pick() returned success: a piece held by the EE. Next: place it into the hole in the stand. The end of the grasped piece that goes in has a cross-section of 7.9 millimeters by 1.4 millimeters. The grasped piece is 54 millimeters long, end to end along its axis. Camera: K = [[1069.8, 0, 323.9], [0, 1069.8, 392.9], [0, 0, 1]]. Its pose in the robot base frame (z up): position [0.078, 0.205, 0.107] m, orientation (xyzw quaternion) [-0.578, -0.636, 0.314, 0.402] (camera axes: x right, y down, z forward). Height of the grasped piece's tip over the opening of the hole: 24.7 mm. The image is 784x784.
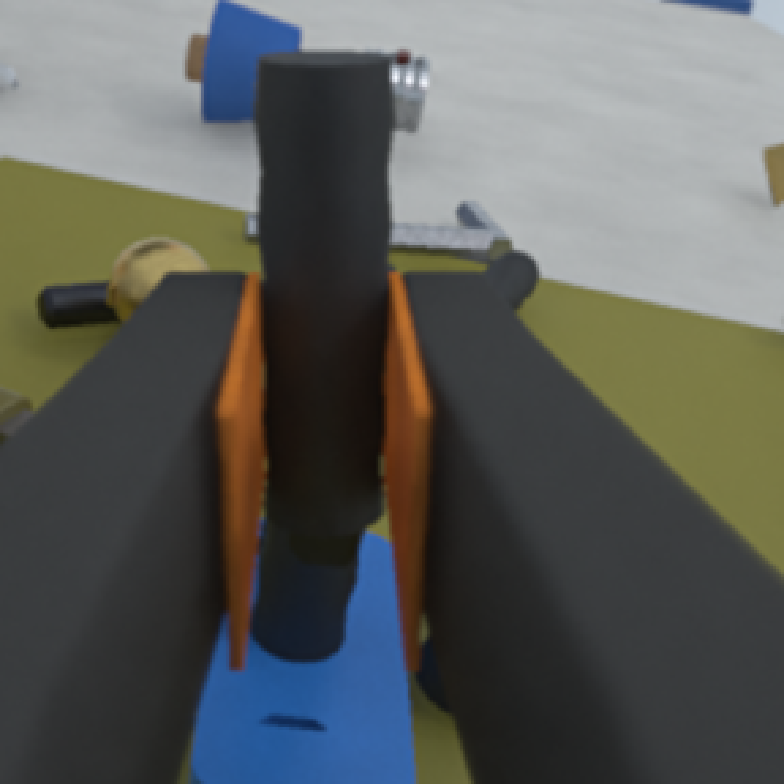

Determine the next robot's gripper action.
Tilt the piece's rear end 9 degrees to the right and 5 degrees toward the viewer, pivoting on its tip. Turn it 9 degrees anticlockwise, as seen from its rear end. Then push it straight in.

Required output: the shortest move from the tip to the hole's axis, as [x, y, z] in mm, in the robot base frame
[-0.1, -0.1, 0.0]

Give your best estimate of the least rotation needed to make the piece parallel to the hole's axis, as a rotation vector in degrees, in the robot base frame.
[-9, 5, 0]
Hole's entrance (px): (293, 722)
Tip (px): (324, 563)
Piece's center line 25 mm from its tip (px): (324, 354)
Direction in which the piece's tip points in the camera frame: [0.00, 0.92, 0.40]
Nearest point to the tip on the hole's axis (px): (323, 562)
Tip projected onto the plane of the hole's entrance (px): (294, 723)
